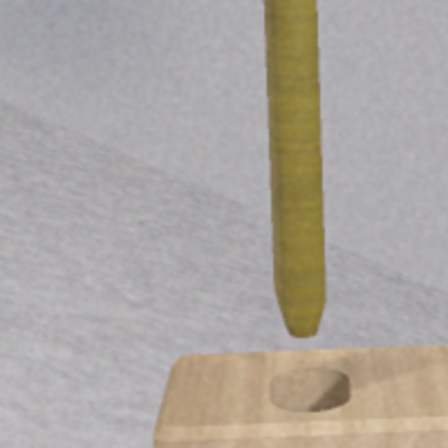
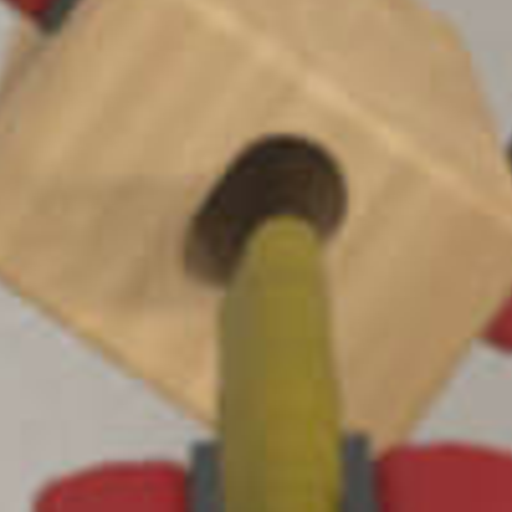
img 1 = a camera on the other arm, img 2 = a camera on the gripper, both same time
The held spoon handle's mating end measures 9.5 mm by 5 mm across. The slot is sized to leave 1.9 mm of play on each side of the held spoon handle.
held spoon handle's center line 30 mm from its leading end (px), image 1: (292, 61)
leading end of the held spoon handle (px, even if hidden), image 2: (269, 270)
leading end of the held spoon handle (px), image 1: (301, 329)
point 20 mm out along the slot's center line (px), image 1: (304, 212)
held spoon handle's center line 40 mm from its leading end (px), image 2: (281, 496)
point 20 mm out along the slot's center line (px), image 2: (269, 317)

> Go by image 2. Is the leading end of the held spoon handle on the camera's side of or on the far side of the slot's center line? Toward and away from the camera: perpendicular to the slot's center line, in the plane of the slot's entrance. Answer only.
far side

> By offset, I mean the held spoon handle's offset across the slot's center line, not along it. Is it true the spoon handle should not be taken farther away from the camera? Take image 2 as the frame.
Yes

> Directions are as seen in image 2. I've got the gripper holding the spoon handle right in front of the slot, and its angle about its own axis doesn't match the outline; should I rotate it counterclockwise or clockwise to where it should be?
Rotate it 10.1° clockwise.

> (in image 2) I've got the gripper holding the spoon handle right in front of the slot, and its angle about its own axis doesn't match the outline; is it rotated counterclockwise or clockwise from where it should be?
It's rotated 10.1° counterclockwise from where it should be.
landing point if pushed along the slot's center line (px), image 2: (267, 242)

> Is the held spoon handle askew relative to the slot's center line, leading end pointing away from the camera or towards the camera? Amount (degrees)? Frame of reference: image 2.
0.0°
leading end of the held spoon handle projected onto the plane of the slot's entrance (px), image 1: (302, 386)
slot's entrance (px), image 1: (310, 388)
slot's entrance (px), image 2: (264, 226)
